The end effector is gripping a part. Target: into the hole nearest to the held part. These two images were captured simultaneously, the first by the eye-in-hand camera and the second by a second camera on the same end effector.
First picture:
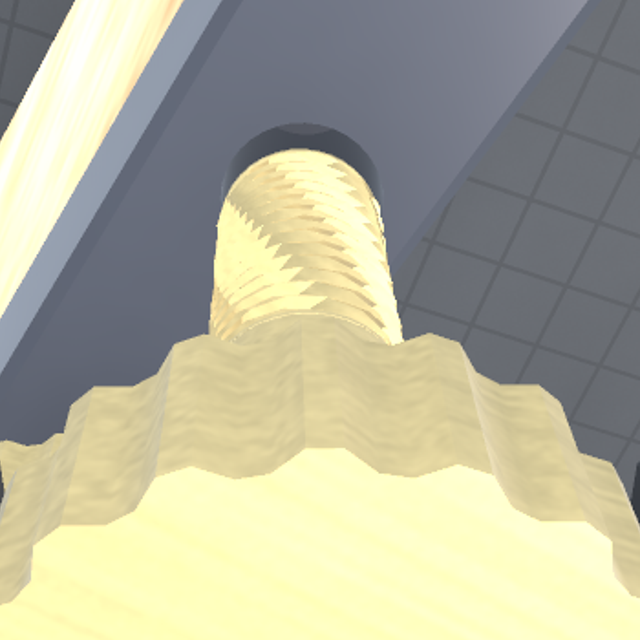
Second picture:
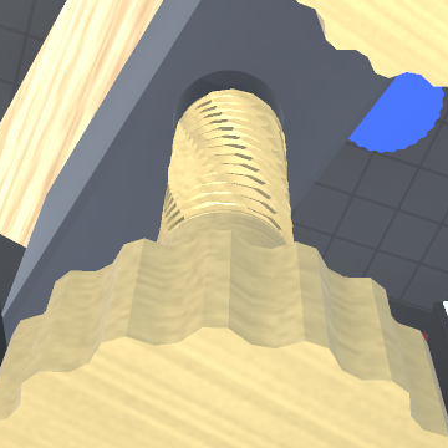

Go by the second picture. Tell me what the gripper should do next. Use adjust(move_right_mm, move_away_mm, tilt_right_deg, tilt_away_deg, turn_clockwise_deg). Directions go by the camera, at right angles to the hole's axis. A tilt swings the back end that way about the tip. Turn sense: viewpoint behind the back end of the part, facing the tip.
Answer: adjust(-0.2, -0.2, 2, -2, 0)
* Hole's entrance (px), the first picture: [302, 202]
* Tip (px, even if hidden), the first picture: [299, 223]
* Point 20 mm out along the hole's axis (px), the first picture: [299, 272]
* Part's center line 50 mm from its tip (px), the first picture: [308, 438]
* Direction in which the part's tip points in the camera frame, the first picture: [-0.02, -0.54, 0.84]
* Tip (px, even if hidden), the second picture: [229, 140]
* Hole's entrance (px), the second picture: [228, 124]
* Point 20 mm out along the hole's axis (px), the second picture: [229, 169]
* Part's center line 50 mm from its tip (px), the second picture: [223, 296]
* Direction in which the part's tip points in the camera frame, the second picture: [0.03, -0.56, 0.83]
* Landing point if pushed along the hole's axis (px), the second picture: [229, 125]
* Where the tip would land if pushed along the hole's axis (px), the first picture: [300, 200]
